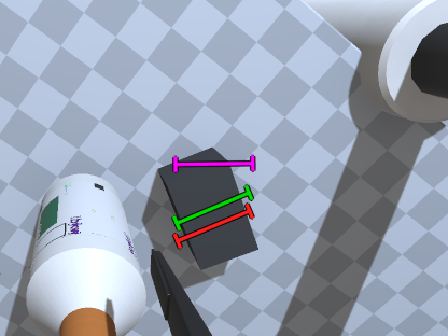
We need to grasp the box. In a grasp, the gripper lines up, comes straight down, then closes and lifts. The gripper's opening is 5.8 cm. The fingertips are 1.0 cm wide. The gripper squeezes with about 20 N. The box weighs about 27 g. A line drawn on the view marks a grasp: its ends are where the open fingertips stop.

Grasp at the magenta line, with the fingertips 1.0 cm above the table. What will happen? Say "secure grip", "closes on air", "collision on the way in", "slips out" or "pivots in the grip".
collision on the way in
